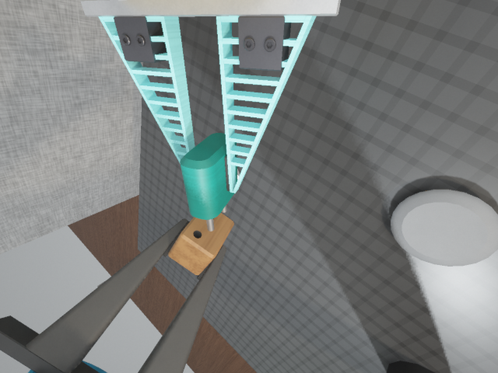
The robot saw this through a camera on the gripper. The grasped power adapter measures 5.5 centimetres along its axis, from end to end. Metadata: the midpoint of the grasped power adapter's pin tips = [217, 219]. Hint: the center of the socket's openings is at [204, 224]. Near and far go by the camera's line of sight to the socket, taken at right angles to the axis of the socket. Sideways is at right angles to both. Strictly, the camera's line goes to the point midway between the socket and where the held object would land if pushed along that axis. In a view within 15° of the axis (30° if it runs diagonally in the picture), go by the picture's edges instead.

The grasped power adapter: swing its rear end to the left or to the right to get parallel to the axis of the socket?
Right

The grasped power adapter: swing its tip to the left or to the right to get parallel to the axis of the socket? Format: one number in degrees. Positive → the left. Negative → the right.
30

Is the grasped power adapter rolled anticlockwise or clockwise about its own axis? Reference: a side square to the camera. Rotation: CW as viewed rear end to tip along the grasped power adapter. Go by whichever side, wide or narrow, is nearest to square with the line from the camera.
Clockwise

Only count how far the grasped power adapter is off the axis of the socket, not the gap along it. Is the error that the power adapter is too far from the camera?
Yes

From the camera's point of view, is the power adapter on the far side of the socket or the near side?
The far side
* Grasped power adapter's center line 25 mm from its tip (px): [214, 190]
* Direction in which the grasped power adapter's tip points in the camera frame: [0.00, 0.81, 0.58]
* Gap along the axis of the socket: 4.9 mm
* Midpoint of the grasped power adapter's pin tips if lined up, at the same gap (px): [207, 220]
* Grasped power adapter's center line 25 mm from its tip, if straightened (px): [234, 198]
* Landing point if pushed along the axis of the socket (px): [214, 223]
